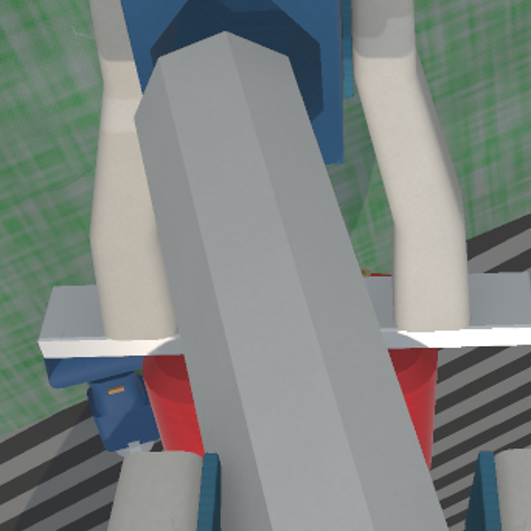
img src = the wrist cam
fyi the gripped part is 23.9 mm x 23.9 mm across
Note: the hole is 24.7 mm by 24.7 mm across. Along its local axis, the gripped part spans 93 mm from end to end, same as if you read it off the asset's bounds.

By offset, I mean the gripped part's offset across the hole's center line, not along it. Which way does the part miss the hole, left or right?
left
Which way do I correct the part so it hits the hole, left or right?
right
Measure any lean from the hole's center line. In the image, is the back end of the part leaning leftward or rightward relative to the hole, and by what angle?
Rightward, 14°
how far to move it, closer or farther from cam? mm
closer, 2.7 mm
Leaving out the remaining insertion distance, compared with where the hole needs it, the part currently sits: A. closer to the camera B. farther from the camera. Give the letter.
B
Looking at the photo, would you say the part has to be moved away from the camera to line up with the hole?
No
